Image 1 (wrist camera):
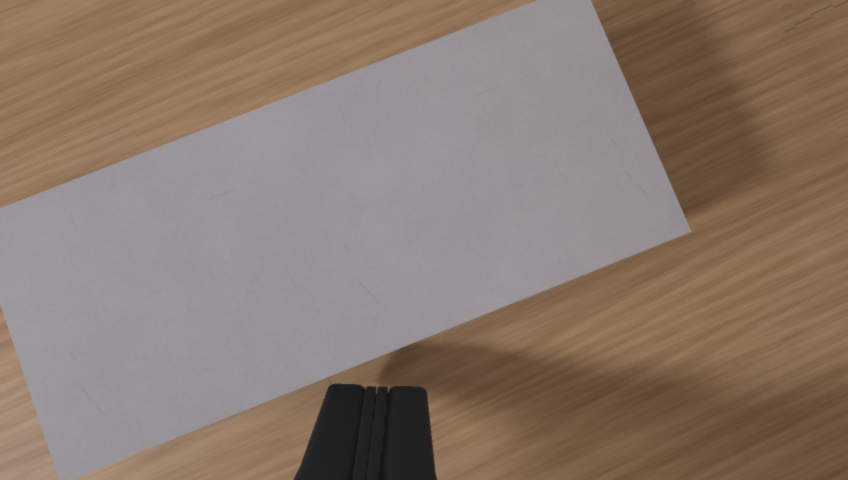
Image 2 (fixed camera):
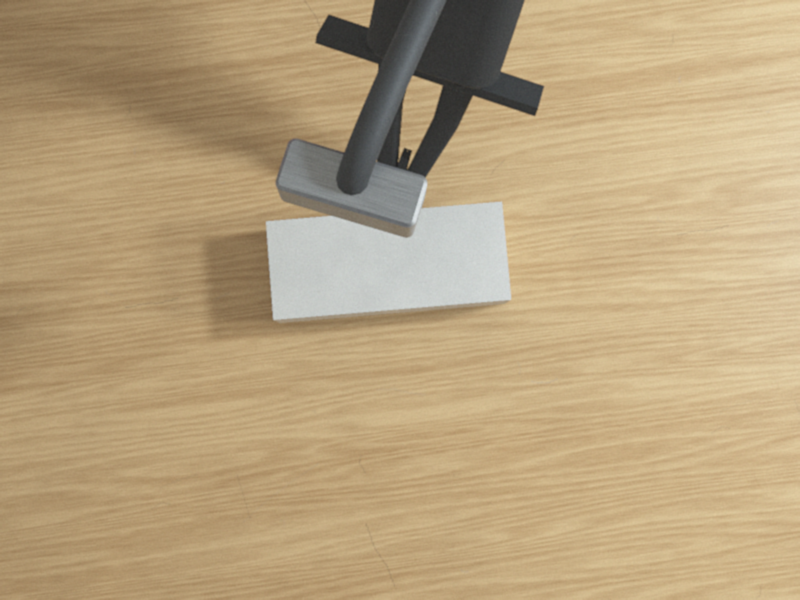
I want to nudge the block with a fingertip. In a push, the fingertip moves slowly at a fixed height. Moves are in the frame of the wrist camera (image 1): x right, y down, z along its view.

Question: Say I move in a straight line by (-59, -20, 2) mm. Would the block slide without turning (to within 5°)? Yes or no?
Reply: No

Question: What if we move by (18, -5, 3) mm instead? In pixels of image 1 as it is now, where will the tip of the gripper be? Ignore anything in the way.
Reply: (456, 375)

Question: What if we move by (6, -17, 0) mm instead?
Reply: (404, 323)

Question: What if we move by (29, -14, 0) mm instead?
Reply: (509, 336)
